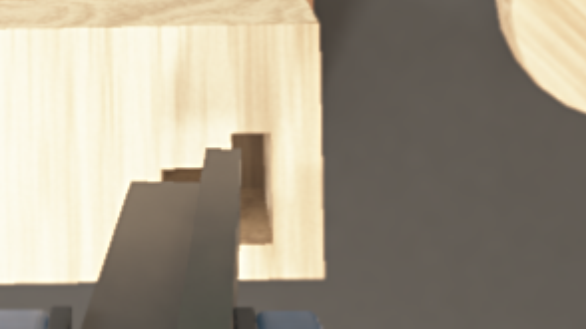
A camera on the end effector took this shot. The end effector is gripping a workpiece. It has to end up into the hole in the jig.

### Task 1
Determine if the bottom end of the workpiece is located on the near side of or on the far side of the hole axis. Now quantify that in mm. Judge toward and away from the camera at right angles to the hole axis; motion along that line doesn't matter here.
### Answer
near side, 1.2 mm
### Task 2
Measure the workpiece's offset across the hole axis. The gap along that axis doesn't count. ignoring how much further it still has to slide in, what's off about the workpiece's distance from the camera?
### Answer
it's too close
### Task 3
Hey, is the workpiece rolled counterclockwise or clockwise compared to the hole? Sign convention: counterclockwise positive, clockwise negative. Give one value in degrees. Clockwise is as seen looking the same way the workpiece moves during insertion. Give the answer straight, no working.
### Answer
-2.0
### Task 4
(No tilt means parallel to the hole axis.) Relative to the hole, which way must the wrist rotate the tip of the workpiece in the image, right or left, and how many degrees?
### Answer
Left, 3.3 degrees
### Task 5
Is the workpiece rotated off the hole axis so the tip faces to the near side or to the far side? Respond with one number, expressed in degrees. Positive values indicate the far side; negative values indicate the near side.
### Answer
-0.1
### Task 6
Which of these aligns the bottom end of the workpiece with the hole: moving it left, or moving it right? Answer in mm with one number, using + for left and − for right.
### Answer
-4.9
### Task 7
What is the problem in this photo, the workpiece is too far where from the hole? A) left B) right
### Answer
A
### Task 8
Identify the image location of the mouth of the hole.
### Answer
(216, 189)
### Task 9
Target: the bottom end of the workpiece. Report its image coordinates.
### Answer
(185, 201)
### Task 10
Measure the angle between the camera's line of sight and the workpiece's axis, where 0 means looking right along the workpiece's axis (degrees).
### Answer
20.6 deg
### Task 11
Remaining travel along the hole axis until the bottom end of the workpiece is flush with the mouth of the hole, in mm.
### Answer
8.7 mm
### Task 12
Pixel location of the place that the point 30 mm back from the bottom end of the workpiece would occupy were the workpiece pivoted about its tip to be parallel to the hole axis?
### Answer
(182, 289)
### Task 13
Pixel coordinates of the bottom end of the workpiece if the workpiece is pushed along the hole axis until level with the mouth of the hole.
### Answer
(185, 181)
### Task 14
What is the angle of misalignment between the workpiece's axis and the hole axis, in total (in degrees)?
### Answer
3.3 deg
